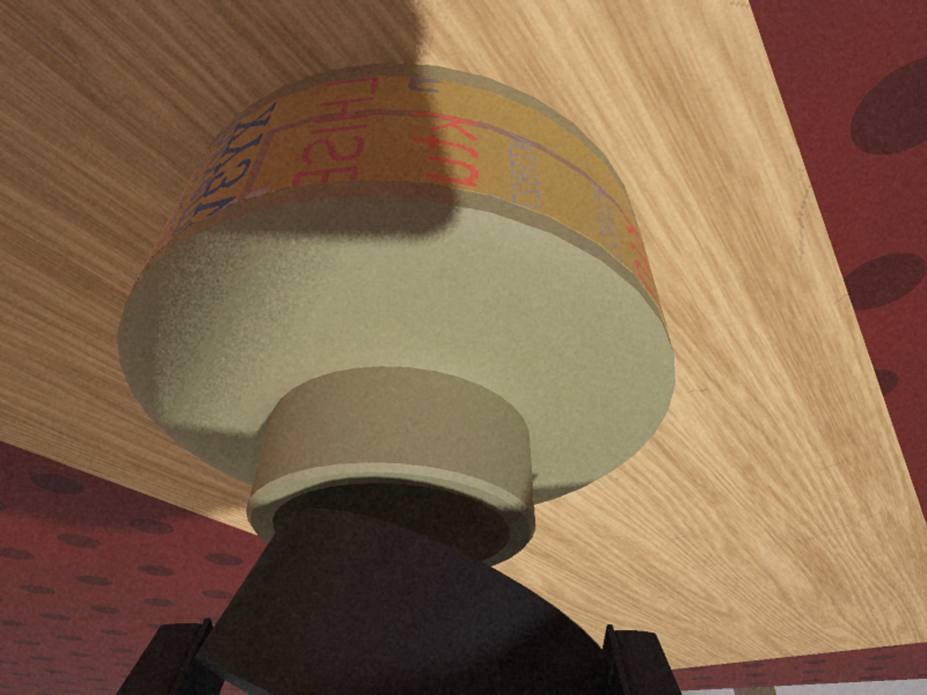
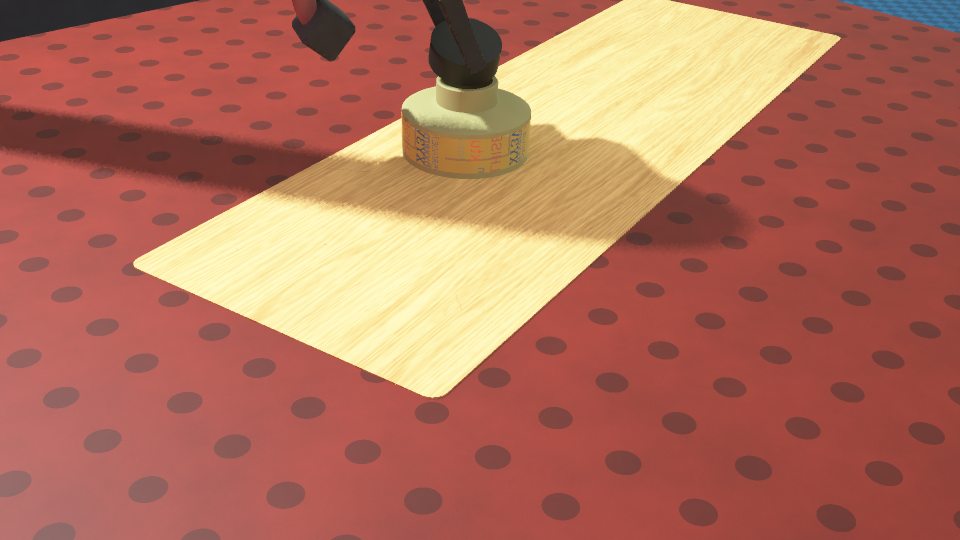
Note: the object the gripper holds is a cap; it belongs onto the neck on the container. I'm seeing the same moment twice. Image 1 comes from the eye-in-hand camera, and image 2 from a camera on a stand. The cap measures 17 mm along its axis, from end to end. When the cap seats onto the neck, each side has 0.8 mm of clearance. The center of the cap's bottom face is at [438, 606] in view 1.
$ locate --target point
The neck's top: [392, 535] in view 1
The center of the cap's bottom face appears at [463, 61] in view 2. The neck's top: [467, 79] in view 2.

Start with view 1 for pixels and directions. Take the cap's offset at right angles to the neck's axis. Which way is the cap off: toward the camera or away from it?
Toward the camera, 1 mm.
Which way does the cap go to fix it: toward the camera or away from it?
Away from the camera, 1 mm.
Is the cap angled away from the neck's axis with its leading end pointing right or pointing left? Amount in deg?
22.0° right
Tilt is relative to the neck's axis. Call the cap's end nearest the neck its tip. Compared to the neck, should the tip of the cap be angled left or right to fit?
Left.
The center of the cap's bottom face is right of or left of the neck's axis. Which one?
Right
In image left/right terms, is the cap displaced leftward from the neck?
No
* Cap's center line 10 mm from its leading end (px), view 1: [403, 688]
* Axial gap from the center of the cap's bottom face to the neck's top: 10 mm
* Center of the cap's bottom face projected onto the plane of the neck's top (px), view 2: [462, 76]
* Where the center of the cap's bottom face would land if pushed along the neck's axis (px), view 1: [440, 533]
